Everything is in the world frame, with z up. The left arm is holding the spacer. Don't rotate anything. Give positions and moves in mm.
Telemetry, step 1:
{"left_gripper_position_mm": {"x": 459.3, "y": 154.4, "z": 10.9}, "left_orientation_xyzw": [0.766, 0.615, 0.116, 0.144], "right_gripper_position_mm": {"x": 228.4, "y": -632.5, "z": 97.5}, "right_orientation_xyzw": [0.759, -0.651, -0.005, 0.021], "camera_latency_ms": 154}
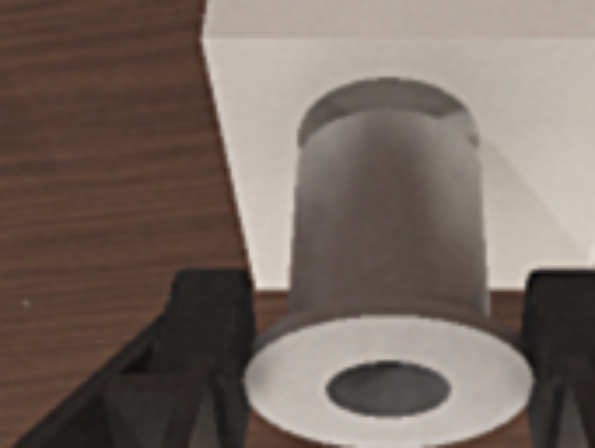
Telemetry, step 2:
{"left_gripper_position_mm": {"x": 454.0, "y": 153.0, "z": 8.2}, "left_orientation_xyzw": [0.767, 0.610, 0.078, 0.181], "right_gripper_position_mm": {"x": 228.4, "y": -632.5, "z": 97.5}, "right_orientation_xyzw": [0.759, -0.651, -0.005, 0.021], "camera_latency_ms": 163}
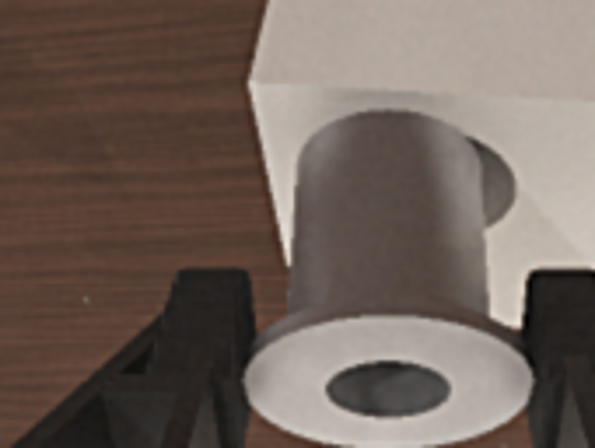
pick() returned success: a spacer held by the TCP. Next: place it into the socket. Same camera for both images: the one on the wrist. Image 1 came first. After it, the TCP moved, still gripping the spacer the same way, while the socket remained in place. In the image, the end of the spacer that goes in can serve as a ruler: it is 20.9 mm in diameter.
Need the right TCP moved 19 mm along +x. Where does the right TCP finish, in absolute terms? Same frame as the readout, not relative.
{"x": 247.4, "y": -632.5, "z": 97.5}
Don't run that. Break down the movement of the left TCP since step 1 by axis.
{"x": -5.3, "y": -1.4, "z": -2.7}
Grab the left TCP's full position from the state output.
{"x": 454.0, "y": 153.0, "z": 8.2}
